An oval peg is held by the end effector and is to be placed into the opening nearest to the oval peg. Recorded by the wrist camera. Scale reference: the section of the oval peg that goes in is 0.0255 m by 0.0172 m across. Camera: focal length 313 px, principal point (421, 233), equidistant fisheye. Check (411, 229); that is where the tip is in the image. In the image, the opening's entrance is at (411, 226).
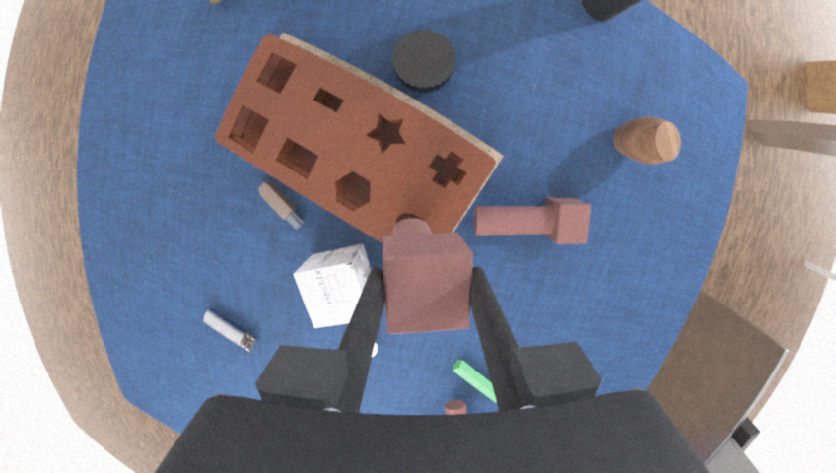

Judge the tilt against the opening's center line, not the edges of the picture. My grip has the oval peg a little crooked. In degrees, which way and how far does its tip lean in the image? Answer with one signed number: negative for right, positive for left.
6°

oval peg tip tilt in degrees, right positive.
-6

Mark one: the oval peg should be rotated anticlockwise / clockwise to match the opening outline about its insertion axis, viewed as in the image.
clockwise

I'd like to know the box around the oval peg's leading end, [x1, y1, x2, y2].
[393, 218, 428, 241]

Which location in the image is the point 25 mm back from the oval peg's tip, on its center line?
(414, 240)

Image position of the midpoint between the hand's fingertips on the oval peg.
(426, 285)

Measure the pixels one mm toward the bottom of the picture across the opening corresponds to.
1.3

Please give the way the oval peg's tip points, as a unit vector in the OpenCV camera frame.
[-0.10, -0.28, 0.96]

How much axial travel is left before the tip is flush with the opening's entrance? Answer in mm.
Can't tell exactly from nearly end-on: about 0 to 15 mm. A side view would help.

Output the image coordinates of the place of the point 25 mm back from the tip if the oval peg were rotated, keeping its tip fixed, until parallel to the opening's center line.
(410, 239)

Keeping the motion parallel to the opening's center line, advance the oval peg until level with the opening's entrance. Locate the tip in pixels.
(411, 226)
